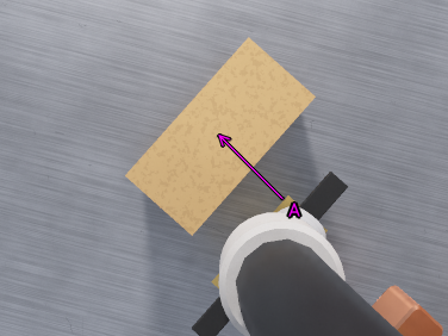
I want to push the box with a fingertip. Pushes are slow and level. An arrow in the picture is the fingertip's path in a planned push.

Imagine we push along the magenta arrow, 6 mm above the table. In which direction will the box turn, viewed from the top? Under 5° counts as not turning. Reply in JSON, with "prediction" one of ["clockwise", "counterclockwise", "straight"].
{"prediction": "straight"}
